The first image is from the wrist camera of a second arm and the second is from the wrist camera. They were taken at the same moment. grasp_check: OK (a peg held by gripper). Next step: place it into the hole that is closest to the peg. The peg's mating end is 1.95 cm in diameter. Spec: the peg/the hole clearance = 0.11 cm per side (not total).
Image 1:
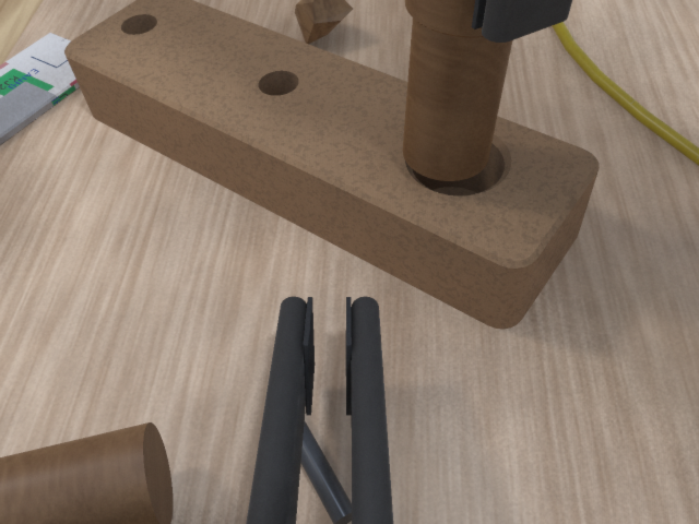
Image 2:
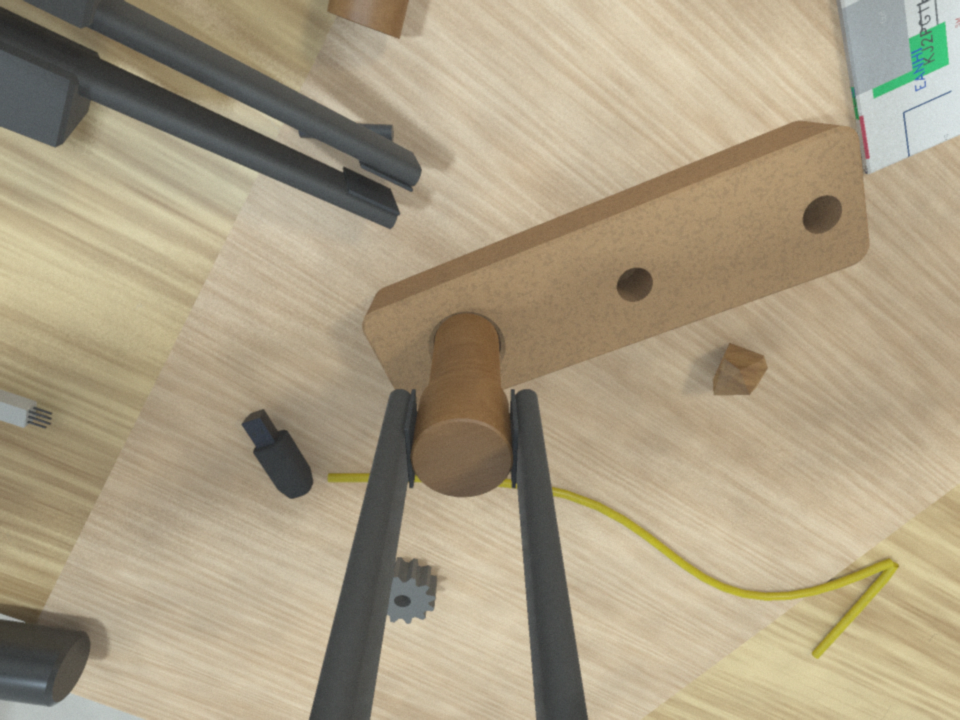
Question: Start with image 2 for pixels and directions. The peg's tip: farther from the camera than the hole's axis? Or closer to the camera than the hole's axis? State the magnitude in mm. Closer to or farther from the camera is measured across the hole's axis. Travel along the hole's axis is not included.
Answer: closer, 3.7 mm

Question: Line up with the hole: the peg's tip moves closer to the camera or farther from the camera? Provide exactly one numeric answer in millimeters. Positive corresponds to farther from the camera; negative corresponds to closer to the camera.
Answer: 3.7

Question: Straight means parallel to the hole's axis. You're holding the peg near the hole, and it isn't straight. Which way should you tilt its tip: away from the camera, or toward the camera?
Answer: away

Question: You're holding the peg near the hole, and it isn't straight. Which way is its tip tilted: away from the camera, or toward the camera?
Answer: toward
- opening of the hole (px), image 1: (457, 158)
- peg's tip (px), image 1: (445, 152)
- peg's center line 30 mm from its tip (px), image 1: (462, 31)
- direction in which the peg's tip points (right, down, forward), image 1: [0.00, 0.65, 0.76]
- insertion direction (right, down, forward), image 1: [0.06, 0.62, 0.78]
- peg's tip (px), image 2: (466, 341)
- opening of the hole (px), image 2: (466, 347)
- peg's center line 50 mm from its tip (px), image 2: (462, 445)
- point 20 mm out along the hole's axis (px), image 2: (465, 377)
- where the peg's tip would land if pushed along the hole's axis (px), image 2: (467, 336)
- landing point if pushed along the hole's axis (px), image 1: (444, 164)
